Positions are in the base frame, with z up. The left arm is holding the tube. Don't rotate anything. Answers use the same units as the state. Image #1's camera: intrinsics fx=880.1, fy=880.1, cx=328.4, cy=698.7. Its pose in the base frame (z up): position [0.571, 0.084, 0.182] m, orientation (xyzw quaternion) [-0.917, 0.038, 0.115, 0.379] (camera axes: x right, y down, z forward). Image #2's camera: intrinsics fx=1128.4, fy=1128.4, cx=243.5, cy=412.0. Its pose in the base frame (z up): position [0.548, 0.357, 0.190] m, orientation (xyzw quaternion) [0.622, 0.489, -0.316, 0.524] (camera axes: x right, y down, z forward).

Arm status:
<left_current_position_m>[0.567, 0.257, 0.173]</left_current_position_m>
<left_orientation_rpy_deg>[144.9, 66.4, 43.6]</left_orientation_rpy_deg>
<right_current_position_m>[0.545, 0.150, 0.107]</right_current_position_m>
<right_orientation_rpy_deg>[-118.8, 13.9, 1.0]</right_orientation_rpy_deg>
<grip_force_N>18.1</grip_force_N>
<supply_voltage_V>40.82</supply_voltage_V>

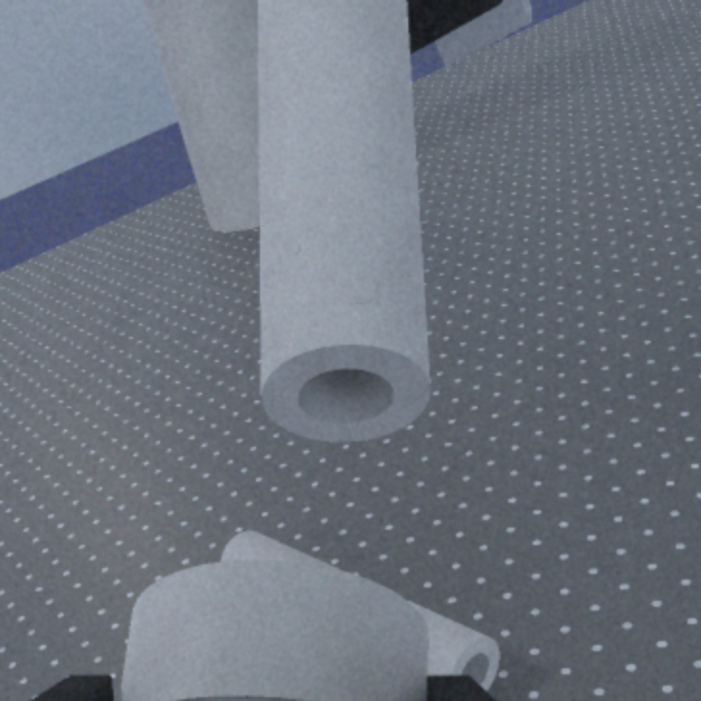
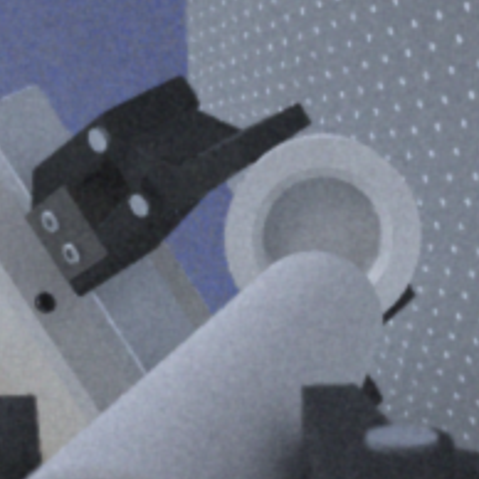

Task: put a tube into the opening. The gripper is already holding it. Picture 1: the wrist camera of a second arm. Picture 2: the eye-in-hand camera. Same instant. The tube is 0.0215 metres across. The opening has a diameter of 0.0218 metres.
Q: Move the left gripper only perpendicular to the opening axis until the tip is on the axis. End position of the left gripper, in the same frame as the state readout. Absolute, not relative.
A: [0.560, 0.260, 0.169]
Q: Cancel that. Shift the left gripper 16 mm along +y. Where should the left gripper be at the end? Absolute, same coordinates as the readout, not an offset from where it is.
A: [0.567, 0.273, 0.173]
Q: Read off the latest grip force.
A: 18.1 N
